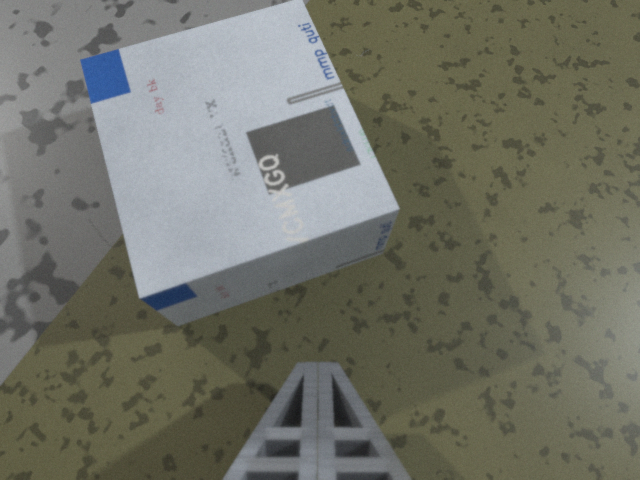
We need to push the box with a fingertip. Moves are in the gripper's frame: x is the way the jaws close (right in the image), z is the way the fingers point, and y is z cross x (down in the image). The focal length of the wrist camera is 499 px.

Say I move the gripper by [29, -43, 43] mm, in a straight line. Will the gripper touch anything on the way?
Yes

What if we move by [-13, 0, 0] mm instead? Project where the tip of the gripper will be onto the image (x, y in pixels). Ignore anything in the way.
[256, 382]
